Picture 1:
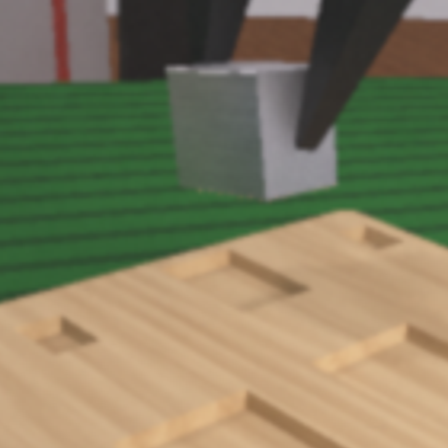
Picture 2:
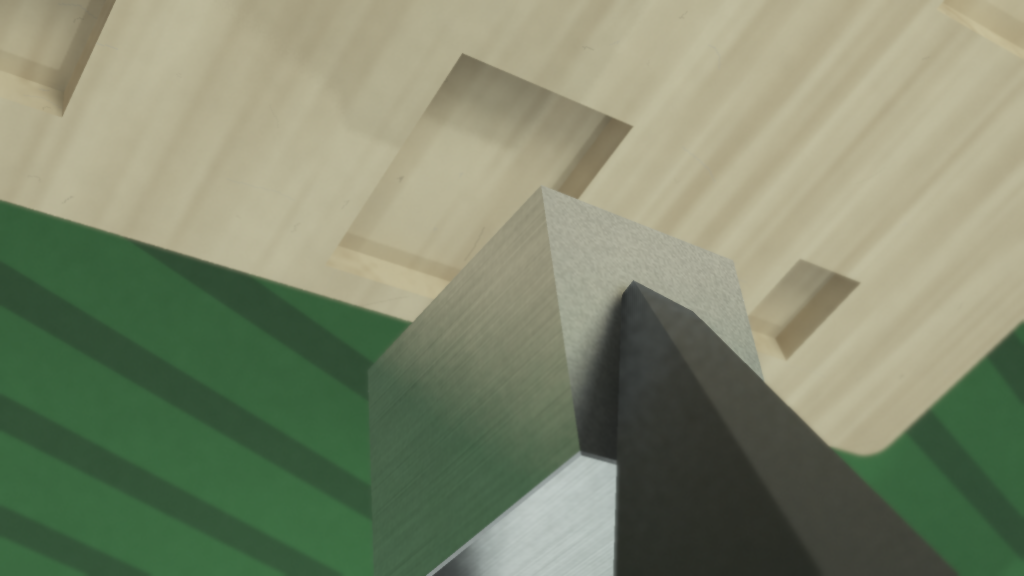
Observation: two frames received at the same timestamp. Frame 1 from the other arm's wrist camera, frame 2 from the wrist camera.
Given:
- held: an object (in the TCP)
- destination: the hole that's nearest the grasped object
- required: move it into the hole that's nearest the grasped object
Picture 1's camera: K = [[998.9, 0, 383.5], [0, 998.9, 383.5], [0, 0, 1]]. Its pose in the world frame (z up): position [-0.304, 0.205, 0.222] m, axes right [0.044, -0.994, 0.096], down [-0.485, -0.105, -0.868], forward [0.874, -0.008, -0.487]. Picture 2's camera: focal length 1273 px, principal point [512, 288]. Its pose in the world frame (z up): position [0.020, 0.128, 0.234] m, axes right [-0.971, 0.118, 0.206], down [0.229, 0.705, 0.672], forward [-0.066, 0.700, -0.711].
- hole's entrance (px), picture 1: [235, 279]
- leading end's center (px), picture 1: [257, 185]
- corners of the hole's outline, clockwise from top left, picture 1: [159, 268], [229, 249], [312, 289], [242, 312]
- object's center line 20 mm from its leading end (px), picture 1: [252, 122]
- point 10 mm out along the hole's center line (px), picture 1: [236, 251]
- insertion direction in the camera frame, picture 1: [-0.10, 0.87, 0.49]
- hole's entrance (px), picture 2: [476, 196]
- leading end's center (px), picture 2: [543, 315]
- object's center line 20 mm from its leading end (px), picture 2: [561, 444]
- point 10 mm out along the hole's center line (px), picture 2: [489, 238]
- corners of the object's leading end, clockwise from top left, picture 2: [540, 183], [732, 258], [546, 419], [367, 368]
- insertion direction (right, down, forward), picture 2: [-0.21, -0.67, 0.71]
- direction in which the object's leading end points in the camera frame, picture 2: [-0.09, -0.78, 0.61]
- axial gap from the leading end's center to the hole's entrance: 34.8 mm
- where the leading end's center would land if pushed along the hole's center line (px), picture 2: [492, 158]
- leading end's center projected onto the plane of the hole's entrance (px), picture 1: [253, 285]
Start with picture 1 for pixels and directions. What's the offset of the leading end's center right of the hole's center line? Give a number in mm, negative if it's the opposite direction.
6.2
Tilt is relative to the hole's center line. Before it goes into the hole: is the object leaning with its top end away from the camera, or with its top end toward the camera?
away
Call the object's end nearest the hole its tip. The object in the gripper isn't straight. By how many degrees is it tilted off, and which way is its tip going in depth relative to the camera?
8.5°, tip toward the camera
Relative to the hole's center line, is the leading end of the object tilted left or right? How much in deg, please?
6.4 degrees right
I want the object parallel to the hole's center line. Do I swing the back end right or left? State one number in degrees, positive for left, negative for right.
-6.4
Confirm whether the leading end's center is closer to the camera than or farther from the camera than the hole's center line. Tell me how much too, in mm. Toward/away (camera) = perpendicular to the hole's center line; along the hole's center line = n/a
4.4 mm closer
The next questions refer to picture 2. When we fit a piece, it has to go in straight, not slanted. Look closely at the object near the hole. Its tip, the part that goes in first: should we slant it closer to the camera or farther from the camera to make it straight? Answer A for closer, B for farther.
B
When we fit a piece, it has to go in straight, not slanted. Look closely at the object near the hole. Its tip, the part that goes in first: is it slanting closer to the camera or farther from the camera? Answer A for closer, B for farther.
A
